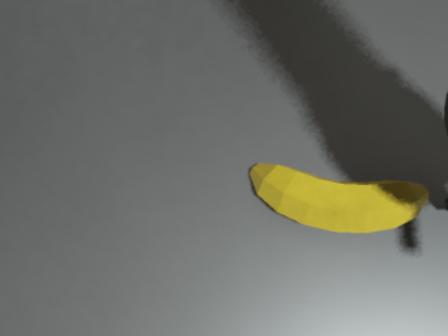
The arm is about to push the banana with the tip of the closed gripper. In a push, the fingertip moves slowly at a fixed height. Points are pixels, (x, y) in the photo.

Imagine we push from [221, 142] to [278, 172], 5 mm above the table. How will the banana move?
It slides along with almost no turn.
